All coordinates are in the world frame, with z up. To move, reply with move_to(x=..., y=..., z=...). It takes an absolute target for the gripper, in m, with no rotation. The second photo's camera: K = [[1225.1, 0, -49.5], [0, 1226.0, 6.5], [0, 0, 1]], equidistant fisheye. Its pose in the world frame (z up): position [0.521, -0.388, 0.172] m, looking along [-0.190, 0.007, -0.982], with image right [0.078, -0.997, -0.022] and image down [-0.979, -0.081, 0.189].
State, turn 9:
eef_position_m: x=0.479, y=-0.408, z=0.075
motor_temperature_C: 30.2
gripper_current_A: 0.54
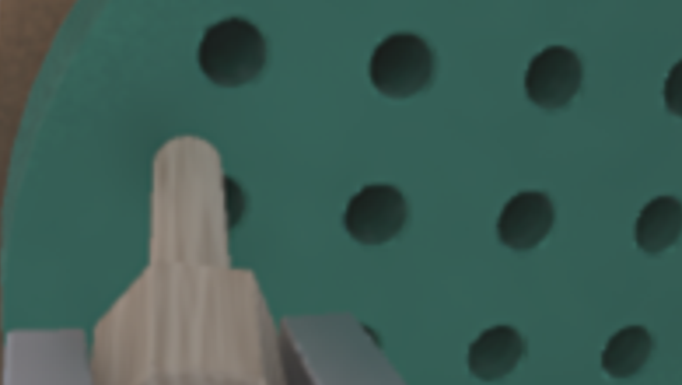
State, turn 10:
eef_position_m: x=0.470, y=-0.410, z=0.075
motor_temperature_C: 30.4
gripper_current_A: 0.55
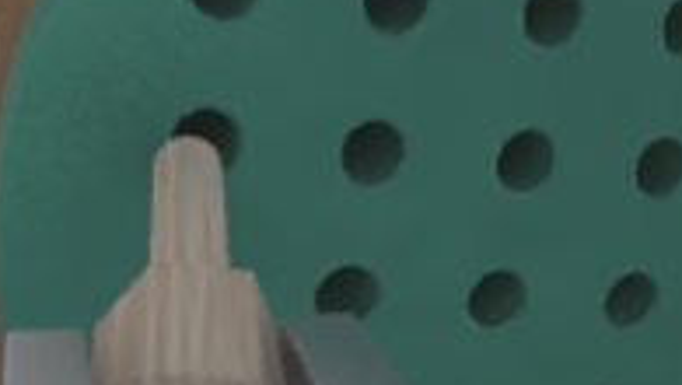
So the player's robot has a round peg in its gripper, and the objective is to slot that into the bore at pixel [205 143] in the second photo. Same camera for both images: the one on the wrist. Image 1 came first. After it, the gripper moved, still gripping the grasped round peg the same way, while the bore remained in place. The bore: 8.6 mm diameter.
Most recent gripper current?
0.55 A
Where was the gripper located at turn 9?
x=0.479, y=-0.408, z=0.075
